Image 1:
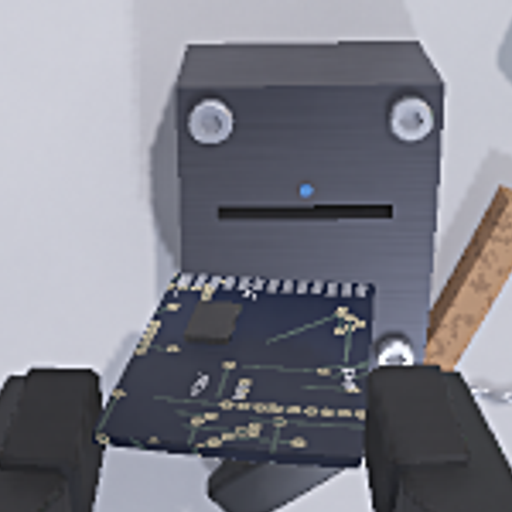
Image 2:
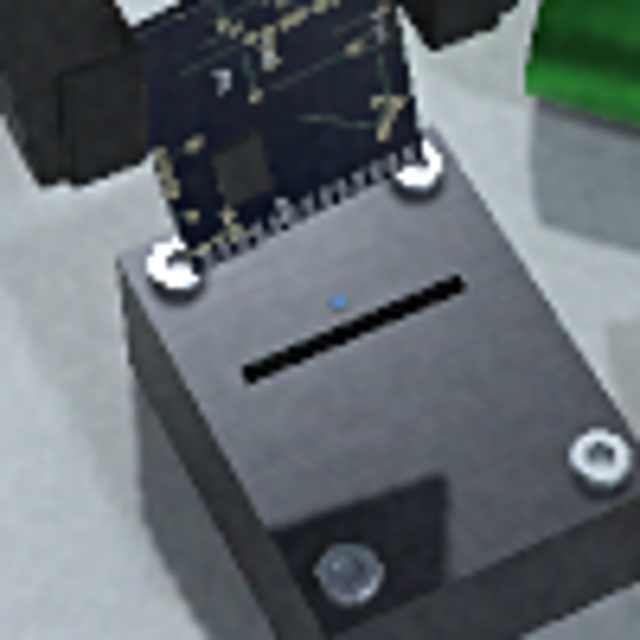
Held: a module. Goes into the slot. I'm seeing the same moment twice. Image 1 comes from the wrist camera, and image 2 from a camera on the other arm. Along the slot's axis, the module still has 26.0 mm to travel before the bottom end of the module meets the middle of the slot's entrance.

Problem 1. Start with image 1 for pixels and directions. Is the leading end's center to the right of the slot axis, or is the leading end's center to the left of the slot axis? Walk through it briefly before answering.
Leading end at (274, 283), slot at (305, 212)
Gap along the axis ≈ 26.0 mm
Pushed straight in, it lands at (272, 206)
Its miss has a component of 32.1 px to the left
Scale that way ≈ 6.13 px/mm
Offset = 32.1 / 6.13 = 5.2 mm
=> left

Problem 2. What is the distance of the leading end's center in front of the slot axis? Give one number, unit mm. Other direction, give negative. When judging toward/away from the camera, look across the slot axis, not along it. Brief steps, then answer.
Image 1: leading end at (274, 283), slot at (305, 212)
Image 2: leading end at (308, 213), slot at (354, 329)
Let g be the gap along the axis, d the offset away from image 1's camera, and s the offset to the right in image 1
s ≈ -5.2 mm
In image 1 it looks 9.4 mm out along the axis: 0.43 g + 0.9 d + 0.04 s = 9.4
In image 2 it looks 12.2 mm out along the axis: 0.52 g - 0.72 d + 0.46 s = 12.2
Solving: g = 25.8 mm, d = -1.6 mm
=> 1.6

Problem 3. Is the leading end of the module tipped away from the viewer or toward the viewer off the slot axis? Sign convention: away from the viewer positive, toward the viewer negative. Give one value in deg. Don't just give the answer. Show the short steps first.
Leading end at (274, 283)
30 mm back along its center line: (239, 400)
If it were straight, that would be at (275, 414)
The difference has a component of 13.9 px toward the viewer
At about 7.13 px/mm, that's 13.9 / 7.13 = 1.9 mm
Its tail end leans asin(1.9 / 30) = 4° that way, so its leading end points away from the viewer
=> 4

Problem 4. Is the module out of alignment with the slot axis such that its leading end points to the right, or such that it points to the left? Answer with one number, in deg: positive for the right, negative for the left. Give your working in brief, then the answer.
Leading end at (274, 283)
30 mm back along its center line: (239, 400)
If it were straight, that would be at (275, 414)
The difference has a component of 35.4 px to the left
At about 9.09 px/mm, that's 35.4 / 9.09 = 3.9 mm
Its tail end leans asin(3.9 / 30) = 7° that way, so its leading end points to the right
=> 7
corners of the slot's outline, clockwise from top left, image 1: (217, 206), (392, 204), (391, 218), (217, 220)
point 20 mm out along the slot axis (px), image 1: (310, 271)
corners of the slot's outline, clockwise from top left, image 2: (238, 368), (458, 273), (468, 290), (247, 385)
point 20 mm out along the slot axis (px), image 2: (357, 234)
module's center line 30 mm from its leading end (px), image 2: (262, 43)
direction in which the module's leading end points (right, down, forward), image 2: [0.15, 0.47, 0.87]
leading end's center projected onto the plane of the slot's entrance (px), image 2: (308, 338)

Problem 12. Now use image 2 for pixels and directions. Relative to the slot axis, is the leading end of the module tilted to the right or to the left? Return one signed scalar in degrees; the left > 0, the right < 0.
-8

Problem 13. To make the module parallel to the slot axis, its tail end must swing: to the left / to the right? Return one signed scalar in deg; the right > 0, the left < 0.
8
